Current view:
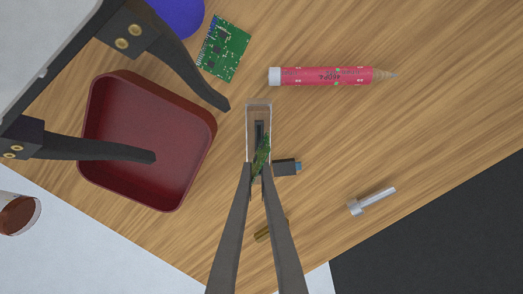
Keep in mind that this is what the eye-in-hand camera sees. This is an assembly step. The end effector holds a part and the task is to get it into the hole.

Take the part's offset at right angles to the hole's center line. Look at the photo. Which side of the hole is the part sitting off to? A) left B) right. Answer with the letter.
A
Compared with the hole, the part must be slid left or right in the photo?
Right
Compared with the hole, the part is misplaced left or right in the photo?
Left
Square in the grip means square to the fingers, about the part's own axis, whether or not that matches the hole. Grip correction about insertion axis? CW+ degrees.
-24°
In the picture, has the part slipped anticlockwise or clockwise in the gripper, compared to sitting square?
clockwise
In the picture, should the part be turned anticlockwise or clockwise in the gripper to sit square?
anticlockwise
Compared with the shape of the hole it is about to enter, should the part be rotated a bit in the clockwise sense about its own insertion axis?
No
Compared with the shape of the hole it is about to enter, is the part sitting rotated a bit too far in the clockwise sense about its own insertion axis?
Yes
